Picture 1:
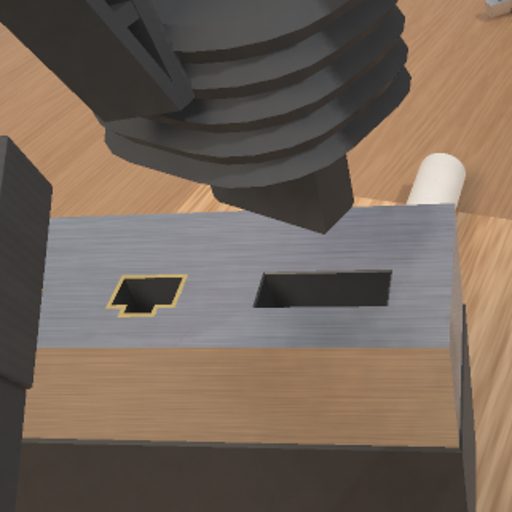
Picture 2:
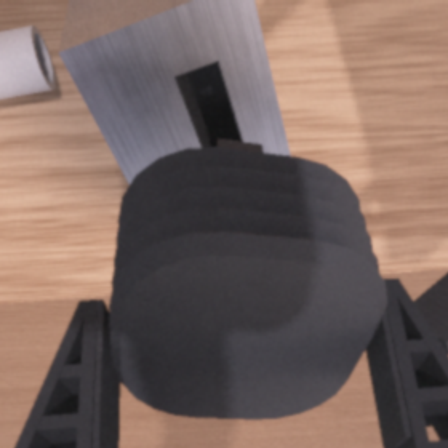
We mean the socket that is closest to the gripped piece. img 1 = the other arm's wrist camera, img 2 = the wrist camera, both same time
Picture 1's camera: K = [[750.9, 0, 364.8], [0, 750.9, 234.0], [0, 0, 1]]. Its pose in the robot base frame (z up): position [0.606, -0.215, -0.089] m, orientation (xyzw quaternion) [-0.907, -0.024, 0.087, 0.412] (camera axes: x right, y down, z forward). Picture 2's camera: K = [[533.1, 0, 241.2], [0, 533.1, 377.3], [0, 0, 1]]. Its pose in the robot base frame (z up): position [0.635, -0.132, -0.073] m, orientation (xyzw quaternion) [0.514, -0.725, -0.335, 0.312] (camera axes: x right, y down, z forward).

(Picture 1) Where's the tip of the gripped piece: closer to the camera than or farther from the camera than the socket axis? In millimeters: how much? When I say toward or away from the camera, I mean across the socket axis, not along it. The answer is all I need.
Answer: Farther, 0.7 mm

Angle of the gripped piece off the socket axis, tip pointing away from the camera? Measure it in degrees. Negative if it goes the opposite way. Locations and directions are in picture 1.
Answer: -2

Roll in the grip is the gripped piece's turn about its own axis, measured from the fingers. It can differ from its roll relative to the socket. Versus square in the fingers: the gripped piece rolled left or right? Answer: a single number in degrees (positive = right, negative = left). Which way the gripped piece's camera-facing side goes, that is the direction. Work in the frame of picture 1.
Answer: -11

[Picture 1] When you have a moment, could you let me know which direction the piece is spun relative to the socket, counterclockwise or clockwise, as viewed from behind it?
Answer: Clockwise

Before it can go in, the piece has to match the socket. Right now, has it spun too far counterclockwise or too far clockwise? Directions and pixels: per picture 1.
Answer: clockwise

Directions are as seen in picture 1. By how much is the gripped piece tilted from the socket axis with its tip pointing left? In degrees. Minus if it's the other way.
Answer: 1
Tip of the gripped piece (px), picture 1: x=283, y=204
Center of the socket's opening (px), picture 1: x=323, y=288
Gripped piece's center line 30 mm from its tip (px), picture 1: x=241, y=32
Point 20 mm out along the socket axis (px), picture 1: x=301, y=202
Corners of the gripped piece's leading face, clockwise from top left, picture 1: x=218, y=201, x=247, y=178, x=351, y=207, x=324, y=234
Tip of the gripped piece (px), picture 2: x=230, y=194
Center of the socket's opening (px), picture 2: x=215, y=126
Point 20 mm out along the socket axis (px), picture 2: x=224, y=181
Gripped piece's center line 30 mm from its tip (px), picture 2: x=240, y=306
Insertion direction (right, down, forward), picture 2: [-0.11, -0.81, 0.58]
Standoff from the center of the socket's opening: 19.9 mm
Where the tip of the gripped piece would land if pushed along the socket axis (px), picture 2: x=221, y=138
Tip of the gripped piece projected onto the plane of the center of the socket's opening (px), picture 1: x=306, y=289
